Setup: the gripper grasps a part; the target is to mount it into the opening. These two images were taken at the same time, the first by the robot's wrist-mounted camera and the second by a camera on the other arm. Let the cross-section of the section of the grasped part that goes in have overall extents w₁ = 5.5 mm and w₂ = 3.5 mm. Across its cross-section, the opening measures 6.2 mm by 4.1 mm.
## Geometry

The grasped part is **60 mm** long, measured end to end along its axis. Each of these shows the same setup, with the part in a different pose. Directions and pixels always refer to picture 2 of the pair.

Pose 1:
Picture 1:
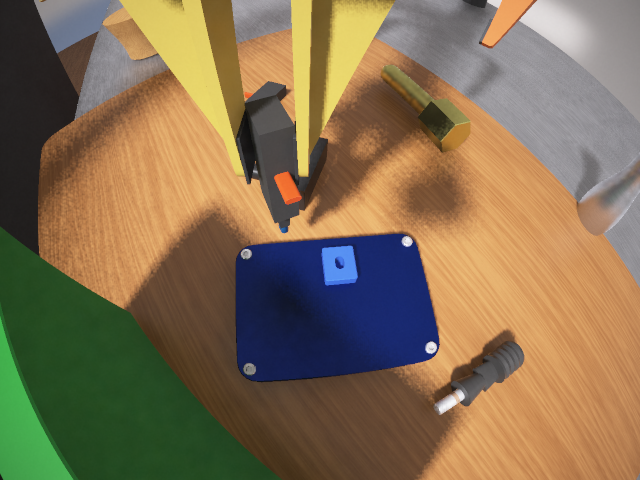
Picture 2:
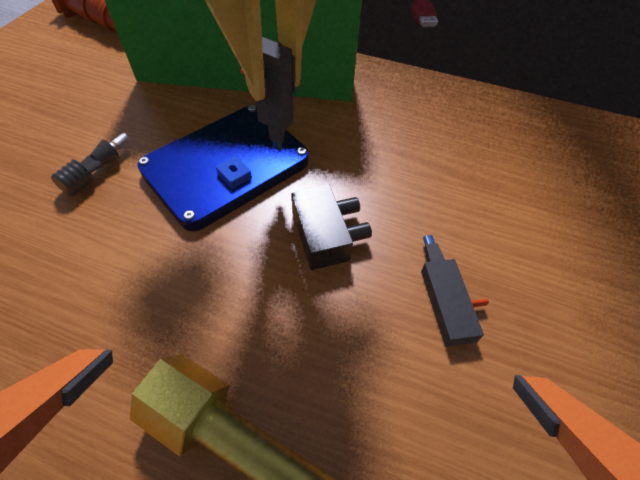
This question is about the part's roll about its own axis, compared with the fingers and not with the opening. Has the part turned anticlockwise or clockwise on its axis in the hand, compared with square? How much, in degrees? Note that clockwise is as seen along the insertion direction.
24.3° anticlockwise
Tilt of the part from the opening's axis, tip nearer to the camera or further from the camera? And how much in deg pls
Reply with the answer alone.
0.8° further
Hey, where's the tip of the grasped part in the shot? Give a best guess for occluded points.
(277, 147)
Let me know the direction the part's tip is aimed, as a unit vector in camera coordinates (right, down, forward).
[-0.04, 0.55, 0.83]

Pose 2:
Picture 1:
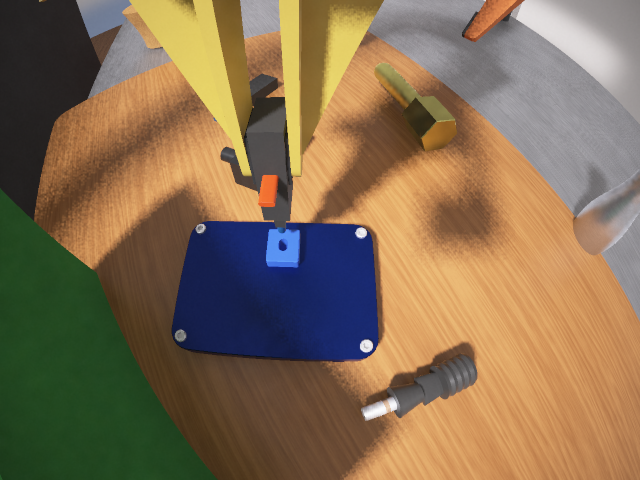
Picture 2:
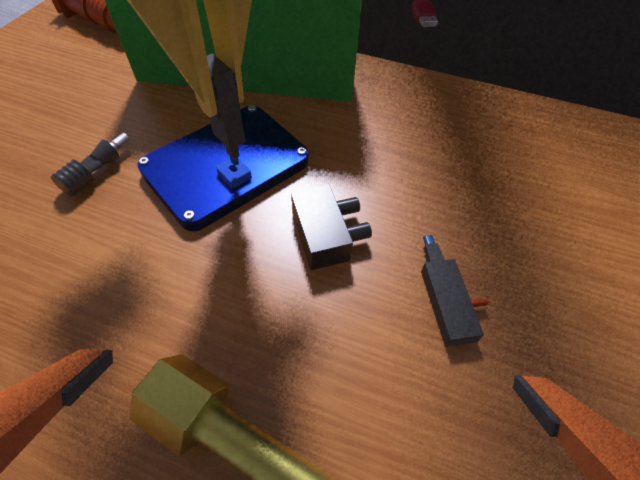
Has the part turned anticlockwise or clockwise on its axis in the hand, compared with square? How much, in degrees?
0.0°
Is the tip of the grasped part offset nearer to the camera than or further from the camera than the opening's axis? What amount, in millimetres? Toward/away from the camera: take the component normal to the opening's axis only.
3.4 mm nearer
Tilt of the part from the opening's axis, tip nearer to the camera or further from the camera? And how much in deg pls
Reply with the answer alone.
0.3° further
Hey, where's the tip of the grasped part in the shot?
(234, 162)
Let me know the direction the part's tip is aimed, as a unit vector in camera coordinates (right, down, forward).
[-0.01, 0.56, 0.83]

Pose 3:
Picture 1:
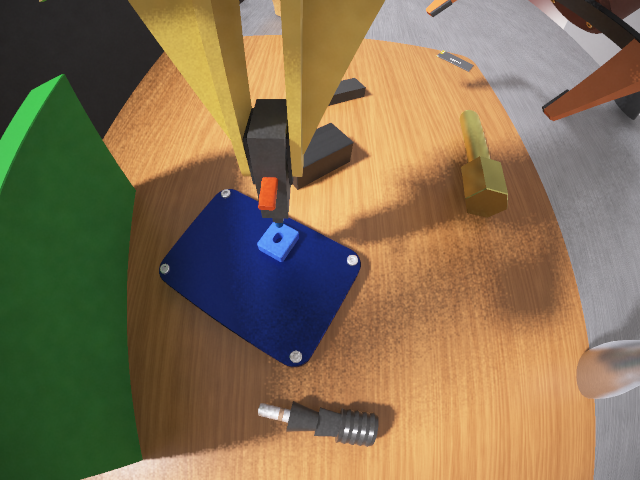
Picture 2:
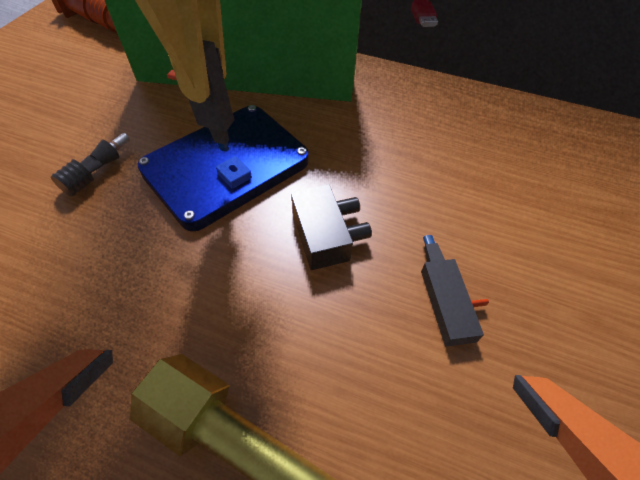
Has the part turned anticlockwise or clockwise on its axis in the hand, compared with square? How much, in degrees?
0.1° clockwise
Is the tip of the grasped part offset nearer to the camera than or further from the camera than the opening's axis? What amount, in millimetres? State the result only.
1.0 mm nearer
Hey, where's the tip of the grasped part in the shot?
(224, 149)
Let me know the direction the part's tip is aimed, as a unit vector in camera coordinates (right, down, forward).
[0.04, 0.56, 0.83]

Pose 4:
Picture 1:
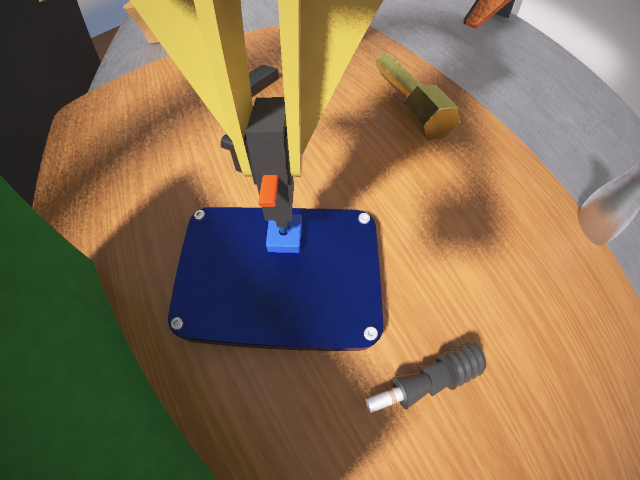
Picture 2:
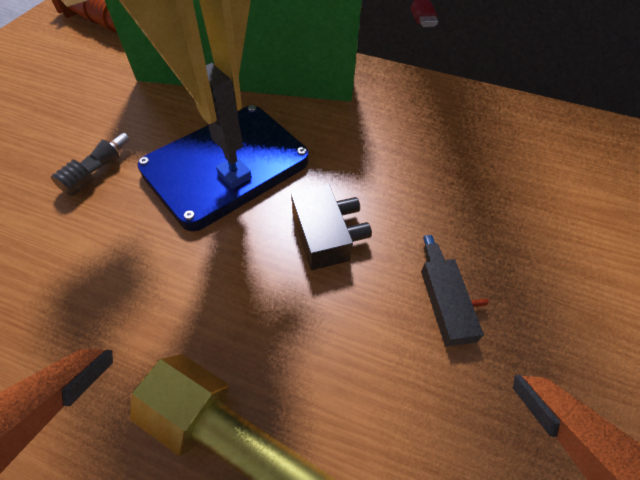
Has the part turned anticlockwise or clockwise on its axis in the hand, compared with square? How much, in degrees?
0.0°
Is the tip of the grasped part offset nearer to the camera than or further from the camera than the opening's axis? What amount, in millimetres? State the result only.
0.0 mm
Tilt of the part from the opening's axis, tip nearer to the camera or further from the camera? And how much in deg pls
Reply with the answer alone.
0.0°
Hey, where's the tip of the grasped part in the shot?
(232, 167)
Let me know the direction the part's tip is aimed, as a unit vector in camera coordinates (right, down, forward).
[-0.02, 0.56, 0.83]
